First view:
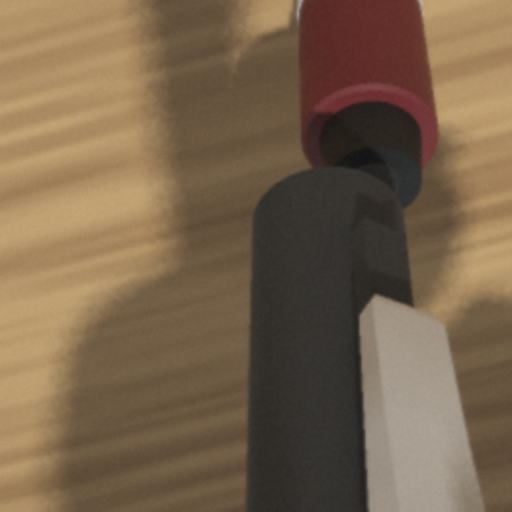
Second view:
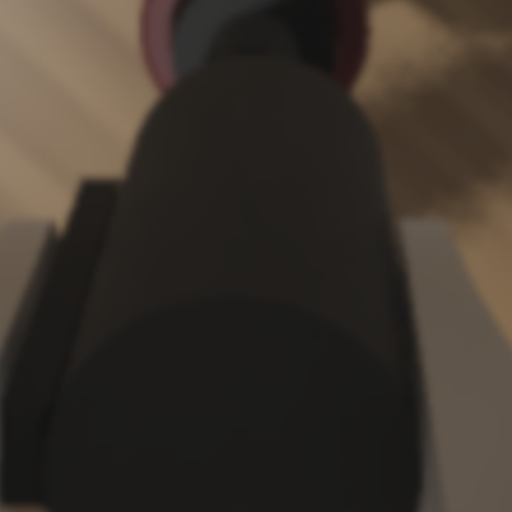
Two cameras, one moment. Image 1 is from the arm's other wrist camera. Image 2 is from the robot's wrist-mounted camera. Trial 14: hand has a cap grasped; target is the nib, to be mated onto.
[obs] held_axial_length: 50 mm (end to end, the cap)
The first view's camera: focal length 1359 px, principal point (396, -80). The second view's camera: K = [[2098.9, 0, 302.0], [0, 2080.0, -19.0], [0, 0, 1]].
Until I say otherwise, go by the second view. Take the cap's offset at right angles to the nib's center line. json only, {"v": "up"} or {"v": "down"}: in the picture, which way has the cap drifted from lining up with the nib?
{"v": "down"}
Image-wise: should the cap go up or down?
Up
